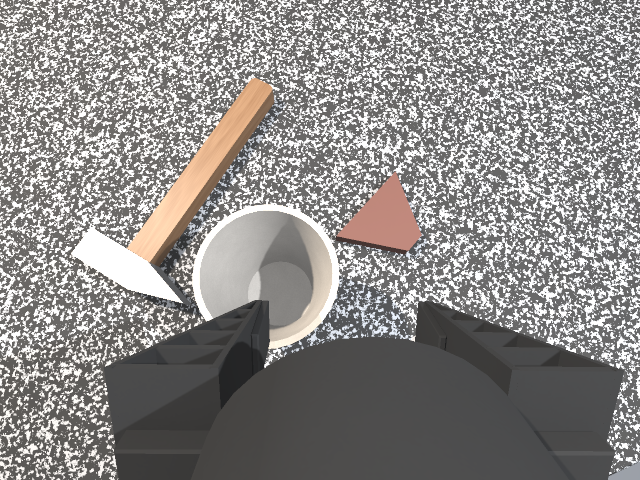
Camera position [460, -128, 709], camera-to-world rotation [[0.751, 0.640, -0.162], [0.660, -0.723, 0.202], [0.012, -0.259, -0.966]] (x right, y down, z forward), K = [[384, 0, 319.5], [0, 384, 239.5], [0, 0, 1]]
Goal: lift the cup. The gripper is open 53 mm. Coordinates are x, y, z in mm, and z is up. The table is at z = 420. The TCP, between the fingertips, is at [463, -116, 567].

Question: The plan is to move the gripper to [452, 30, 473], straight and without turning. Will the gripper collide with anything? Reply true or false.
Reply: false

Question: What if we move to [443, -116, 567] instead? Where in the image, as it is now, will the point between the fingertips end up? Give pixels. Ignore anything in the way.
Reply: [302, 286]

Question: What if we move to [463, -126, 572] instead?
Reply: [325, 343]
